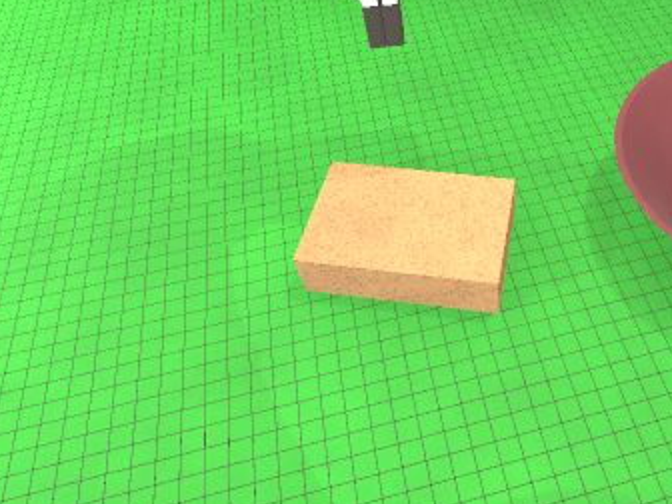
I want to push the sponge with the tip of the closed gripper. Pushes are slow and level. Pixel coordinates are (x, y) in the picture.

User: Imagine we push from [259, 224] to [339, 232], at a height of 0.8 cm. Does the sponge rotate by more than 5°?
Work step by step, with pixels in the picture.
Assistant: In the picture, it goes mostly right.
The center of mass is at [412, 234]. Projected to the push's height, it's at [413, 240].
The push's line passes through the center of mass.
Pushing right, through the center of mass, slides it with almost no turn.
Answer: No
